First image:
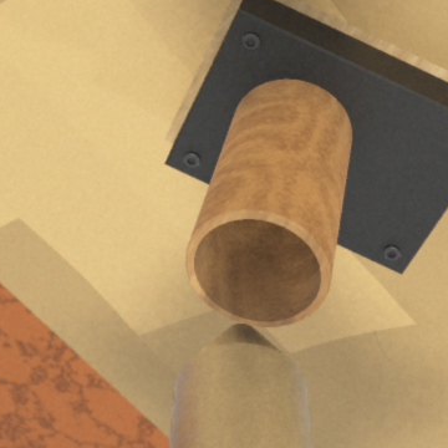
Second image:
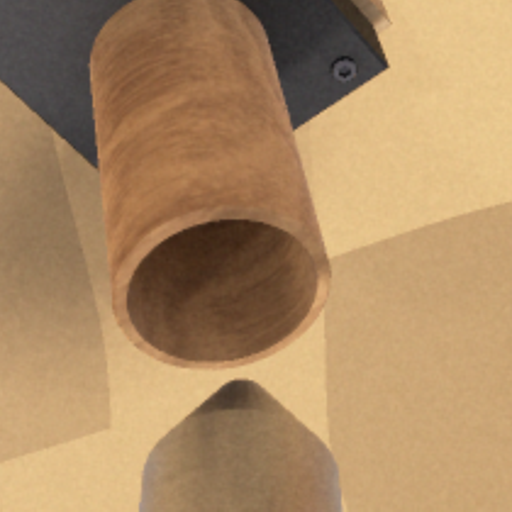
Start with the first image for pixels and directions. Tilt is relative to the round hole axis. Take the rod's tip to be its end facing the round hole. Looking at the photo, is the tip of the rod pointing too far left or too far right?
It's pointing too far left.
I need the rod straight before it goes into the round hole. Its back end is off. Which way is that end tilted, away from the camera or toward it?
Toward the camera.
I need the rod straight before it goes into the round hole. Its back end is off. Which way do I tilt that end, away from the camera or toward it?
Away from the camera.
